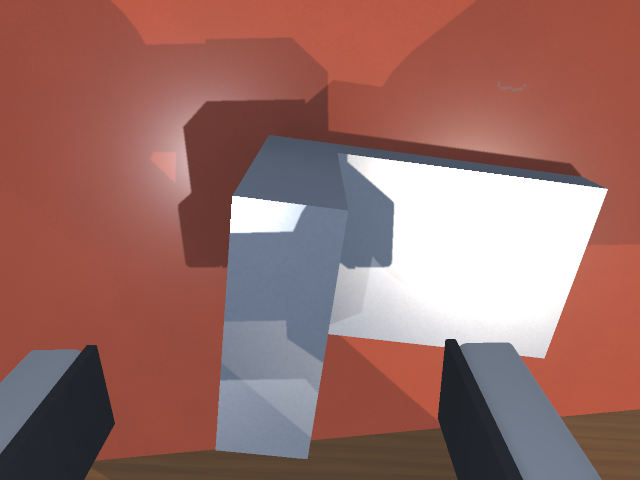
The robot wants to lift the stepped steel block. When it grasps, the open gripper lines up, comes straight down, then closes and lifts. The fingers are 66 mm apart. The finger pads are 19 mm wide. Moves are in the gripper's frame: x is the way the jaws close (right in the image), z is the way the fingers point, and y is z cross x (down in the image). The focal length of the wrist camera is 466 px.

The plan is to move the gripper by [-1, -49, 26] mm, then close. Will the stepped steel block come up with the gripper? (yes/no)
no
